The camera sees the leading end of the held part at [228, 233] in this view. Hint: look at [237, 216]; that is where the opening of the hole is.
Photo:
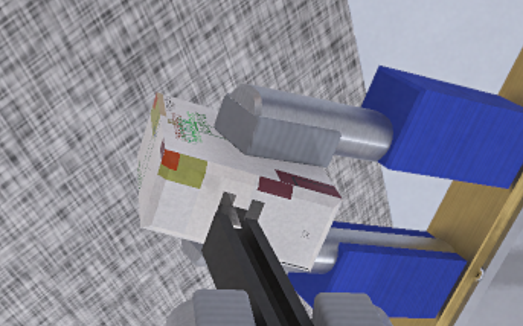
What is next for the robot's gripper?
Swing the held part's tail end 5 deg to the left and 7 deg toward the viewer, pivoting on its leading end. Move the held part 0.003 m to the right and 0.002 m away from the viewer. Then guide it straight in.
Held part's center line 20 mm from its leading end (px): [250, 281]
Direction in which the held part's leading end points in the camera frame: [-0.16, -0.58, 0.80]
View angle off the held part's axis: 33 deg

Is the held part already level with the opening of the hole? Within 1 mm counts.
No
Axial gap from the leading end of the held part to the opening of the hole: 0.012 m
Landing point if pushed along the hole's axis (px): [222, 213]
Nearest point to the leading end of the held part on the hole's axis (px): [243, 237]
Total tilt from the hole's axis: 8 deg
